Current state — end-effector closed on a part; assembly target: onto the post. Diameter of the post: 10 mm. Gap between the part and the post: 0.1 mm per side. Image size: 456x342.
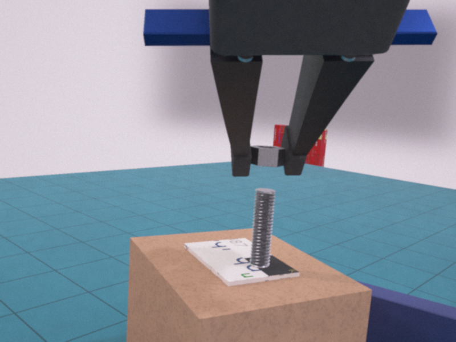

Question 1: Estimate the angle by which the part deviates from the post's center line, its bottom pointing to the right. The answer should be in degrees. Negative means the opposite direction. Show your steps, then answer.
Bottom at (266, 164)
10 mm back along its center line: (267, 144)
If it were straight, that would be at (267, 144)
The difference has a component of 0.0 px to the right
At about 2.05 px/mm, that's 0.0 / 2.05 = 0.0 mm
Its top leans asin(0.0 / 10) = 0° that way
Final answer: 0
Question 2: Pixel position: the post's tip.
(265, 190)
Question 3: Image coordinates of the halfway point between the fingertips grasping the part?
(265, 160)
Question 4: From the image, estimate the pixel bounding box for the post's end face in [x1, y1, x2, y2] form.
[255, 188, 275, 192]
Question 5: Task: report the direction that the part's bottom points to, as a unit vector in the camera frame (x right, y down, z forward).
[-0.07, 0.99, 0.15]
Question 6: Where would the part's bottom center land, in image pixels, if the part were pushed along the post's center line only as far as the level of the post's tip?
(264, 187)
